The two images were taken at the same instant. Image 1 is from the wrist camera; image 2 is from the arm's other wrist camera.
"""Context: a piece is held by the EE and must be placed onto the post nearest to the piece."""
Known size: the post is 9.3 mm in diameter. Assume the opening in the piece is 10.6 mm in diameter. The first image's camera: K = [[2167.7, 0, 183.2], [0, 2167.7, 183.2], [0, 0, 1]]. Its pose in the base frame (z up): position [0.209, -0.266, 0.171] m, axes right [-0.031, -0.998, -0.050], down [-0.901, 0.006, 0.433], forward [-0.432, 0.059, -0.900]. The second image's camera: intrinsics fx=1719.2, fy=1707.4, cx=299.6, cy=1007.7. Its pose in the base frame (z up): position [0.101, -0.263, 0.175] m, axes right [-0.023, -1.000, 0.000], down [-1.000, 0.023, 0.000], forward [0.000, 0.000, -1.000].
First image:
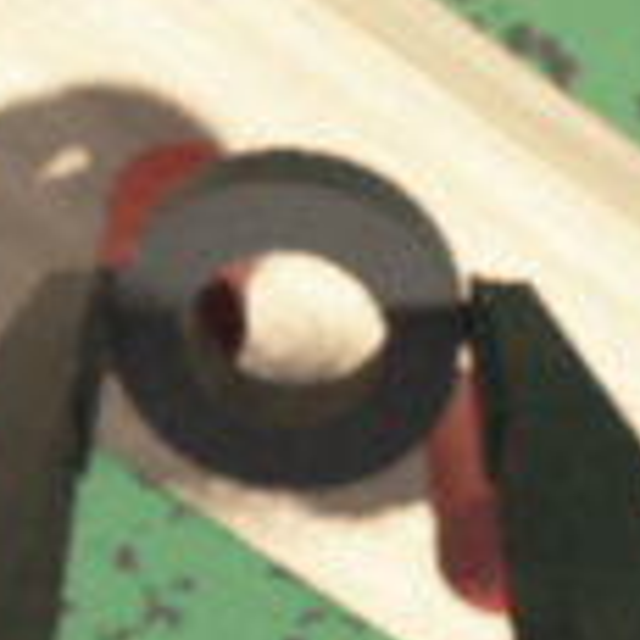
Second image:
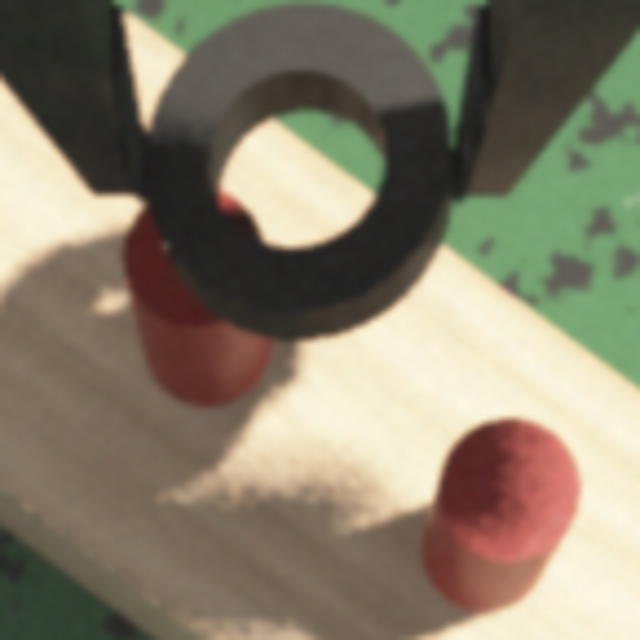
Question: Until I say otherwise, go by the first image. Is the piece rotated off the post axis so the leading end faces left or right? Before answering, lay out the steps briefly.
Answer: Leading end at [293, 298]
10 mm back along its center line: [272, 393]
If it were straight, that would be at [292, 394]
The difference has a component of 19.9 px left
At about 19.91 px/mm, that's 19.9 / 19.91 = 1.0 mm
Its rear end leans asin(1.0 / 10) = 6° that way, so its leading end points right
Final answer: right

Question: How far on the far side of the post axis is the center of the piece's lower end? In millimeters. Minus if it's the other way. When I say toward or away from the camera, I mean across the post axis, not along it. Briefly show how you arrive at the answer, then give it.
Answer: The first image: leading end at [293, 298], post at [167, 325]
The second image: leading end at [304, 195], post at [194, 255]
Let g be the gap along the axis, d the offset away from the first image's camera, and s the offset to the right in the first image
s ≈ 6.8 mm
In the first image it looks -2.3 mm out along the axis: 0.49 g + 0.87 d - 0.05 s = -2.3
In the second image it looks 2.6 mm out along the axis: 0.41 g - 0.9 d - 0.18 s = 2.6
Solving: g = 2.0 mm, d = -3.4 mm
Final answer: -3.4
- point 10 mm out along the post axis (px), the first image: [156, 420]
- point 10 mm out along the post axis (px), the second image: [183, 180]
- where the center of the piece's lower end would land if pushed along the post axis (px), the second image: [304, 210]
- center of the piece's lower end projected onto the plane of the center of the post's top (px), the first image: [293, 281]
